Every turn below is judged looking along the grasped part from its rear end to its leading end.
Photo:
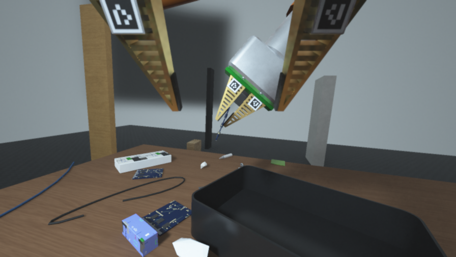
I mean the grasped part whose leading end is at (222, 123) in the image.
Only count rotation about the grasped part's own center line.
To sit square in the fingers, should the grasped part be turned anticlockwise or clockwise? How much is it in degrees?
Anticlockwise, 18.3 degrees
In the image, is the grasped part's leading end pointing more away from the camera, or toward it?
Toward
